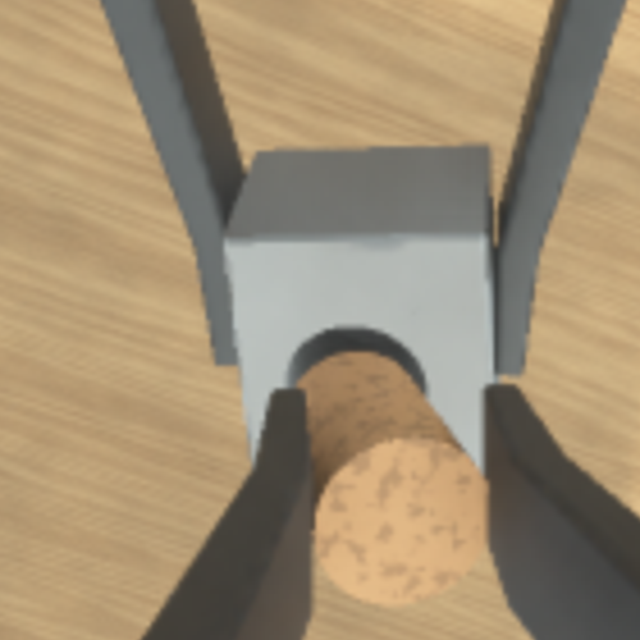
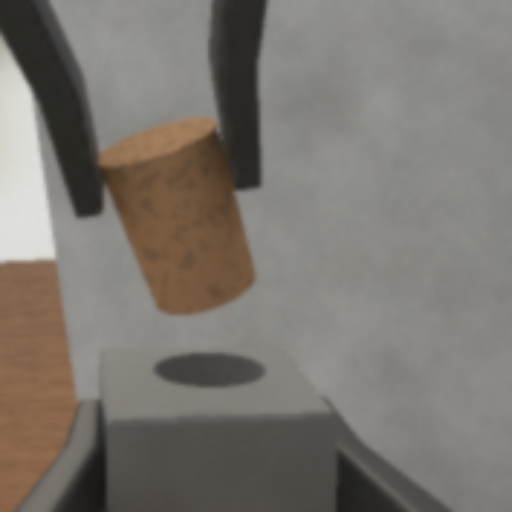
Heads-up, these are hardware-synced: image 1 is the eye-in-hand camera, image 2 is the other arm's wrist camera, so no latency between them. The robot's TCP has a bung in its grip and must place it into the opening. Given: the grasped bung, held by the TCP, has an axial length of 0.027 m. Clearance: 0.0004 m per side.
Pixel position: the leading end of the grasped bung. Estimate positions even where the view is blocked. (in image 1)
(352, 416)

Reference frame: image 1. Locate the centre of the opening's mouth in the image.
(355, 387)

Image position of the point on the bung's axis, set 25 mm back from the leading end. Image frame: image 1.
(399, 512)

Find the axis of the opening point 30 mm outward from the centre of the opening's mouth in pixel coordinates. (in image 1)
(330, 528)

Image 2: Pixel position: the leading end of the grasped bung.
(205, 289)

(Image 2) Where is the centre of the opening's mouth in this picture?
(209, 369)

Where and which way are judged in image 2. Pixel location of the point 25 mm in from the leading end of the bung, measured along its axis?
(159, 153)

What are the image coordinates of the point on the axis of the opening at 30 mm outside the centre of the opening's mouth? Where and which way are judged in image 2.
(210, 201)

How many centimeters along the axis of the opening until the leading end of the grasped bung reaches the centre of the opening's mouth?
1.6 cm

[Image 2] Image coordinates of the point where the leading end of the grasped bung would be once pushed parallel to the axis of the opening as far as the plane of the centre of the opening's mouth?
(205, 380)

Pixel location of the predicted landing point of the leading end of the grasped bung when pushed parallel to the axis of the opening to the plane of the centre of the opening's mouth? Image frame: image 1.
(364, 348)

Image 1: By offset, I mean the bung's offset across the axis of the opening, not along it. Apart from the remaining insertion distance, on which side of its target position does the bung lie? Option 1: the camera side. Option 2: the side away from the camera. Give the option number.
1

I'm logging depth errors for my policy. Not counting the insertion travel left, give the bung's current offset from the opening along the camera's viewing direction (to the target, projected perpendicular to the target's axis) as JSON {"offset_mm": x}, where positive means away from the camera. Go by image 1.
{"offset_mm": -7}

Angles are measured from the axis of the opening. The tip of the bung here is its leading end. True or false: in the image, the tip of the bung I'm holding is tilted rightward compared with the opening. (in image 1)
False

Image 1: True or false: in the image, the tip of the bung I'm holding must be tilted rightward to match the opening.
True

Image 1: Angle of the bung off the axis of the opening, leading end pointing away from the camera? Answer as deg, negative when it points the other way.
12

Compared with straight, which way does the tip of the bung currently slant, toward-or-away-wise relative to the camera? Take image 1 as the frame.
Away from the camera
